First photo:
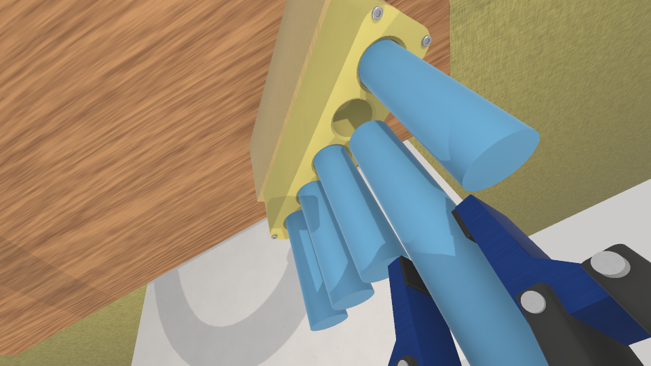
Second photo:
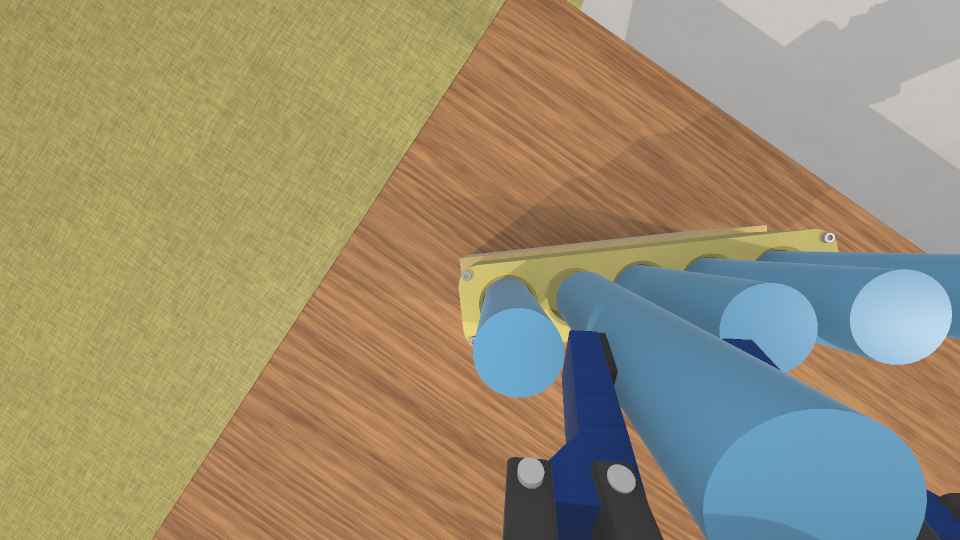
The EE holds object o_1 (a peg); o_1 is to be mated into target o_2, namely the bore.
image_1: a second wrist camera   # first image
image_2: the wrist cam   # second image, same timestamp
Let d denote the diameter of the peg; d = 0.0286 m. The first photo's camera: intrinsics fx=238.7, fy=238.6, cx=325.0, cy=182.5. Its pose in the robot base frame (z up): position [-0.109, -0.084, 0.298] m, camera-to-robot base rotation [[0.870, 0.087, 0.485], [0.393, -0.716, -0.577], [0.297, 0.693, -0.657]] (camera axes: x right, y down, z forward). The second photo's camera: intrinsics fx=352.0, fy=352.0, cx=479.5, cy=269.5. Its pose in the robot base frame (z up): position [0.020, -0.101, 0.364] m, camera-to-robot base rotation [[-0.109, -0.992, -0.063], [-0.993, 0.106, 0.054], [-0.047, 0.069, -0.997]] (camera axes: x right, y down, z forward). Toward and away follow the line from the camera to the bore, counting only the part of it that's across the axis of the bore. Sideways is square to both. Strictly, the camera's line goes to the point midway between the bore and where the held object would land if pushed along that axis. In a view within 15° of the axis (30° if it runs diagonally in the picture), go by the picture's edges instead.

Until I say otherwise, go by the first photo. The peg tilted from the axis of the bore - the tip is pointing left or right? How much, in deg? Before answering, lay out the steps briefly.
Tip at (370, 140)
50 mm back along its center line: (408, 194)
If it were straight, that would be at (411, 196)
The difference has a component of 1.6 px left
At about 2.05 px/mm, that's 1.6 / 2.05 = 0.8 mm
Its tail end leans asin(0.8 / 50) = 1° that way, so its tip points right
So: right, 1°
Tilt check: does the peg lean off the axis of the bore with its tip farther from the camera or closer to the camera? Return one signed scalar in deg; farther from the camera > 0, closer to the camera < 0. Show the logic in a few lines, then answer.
If it were straight, the peg would be seen about 45° from end-on
It's seen about 42° from end-on
Its tail end leans 45 - 42 = 3° closer to the camera, so its tip points farther from the camera
So: 3
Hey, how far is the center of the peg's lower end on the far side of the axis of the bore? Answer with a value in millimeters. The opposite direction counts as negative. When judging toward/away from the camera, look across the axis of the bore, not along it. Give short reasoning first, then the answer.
The first photo: tip at (370, 140), bore at (353, 120)
The second photo: tip at (584, 299), bore at (574, 297)
Let g be the gap along the axis, d the offset away from the first photo's camera, and s the offset to the right in the first photo
s ≈ 1.0 mm
In the first photo it looks 16.3 mm out along the axis: 0.64 g + 0.77 d = 16.3
In the second photo it looks -2.1 mm across the axis (down is positive): -0.99 d + 0.15 s = -2.1
Solving: g = 22.7 mm, d = 2.3 mm
So: 2.3
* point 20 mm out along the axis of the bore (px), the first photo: (365, 136)
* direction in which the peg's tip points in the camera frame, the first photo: [-0.25, -0.67, 0.70]
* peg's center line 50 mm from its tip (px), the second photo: (617, 328)
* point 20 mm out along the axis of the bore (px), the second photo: (583, 303)
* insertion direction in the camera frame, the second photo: [0.05, -0.07, 1.00]
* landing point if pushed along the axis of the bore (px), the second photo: (574, 293)
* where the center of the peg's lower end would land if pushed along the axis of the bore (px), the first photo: (356, 121)
